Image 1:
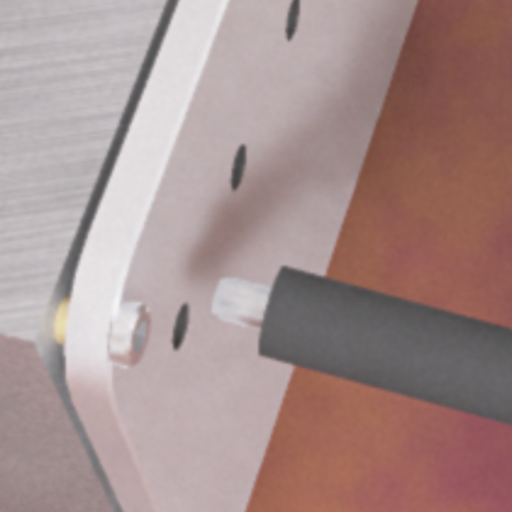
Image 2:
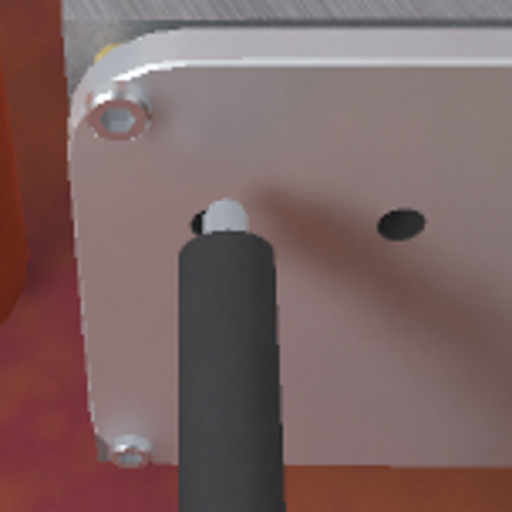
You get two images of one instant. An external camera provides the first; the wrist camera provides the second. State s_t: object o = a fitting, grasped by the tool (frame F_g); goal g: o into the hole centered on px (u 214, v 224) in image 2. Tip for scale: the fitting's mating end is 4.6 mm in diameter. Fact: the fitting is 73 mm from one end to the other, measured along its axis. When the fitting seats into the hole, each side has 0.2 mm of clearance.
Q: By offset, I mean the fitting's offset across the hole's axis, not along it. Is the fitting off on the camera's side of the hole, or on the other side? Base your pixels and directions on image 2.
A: the camera's side

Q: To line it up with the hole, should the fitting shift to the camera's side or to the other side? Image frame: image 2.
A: the other side

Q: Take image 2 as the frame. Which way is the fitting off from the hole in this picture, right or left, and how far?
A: Right, 1 mm

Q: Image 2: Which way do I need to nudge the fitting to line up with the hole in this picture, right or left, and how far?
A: Left, 1 mm

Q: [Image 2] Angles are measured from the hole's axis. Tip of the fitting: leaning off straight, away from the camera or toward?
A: Toward

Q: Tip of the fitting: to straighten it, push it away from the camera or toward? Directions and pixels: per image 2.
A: Away

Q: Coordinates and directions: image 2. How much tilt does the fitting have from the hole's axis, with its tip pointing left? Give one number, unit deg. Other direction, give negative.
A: 0
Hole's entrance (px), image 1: [181, 326]
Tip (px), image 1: [217, 295]
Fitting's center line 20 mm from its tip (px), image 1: [400, 346]
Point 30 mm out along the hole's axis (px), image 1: [447, 389]
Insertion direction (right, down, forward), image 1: [-0.97, -0.23, 0.11]
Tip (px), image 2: [225, 209]
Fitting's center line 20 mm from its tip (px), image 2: [229, 379]
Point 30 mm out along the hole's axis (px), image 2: [219, 455]
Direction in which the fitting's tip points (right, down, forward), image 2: [0.01, -0.91, 0.41]
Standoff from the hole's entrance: 5 mm
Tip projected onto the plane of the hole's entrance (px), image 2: [224, 173]
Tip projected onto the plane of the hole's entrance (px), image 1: [171, 284]
